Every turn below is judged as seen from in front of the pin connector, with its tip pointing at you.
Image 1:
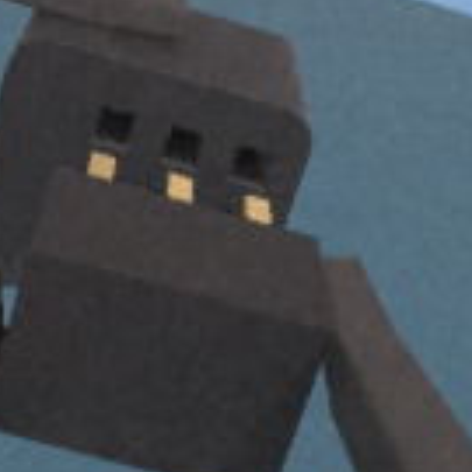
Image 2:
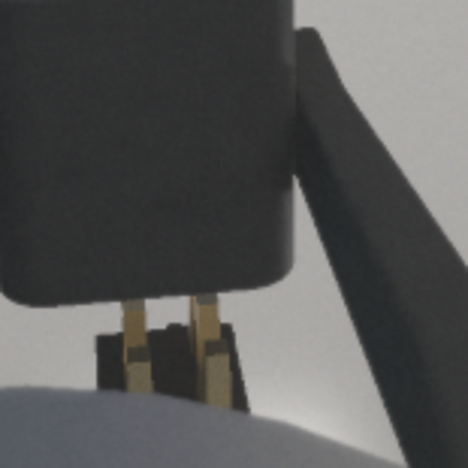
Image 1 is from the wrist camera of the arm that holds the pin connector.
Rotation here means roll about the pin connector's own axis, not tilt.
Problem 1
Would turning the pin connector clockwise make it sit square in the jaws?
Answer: Yes

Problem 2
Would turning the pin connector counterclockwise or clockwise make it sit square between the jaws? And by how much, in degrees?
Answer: 18.5 deg clockwise
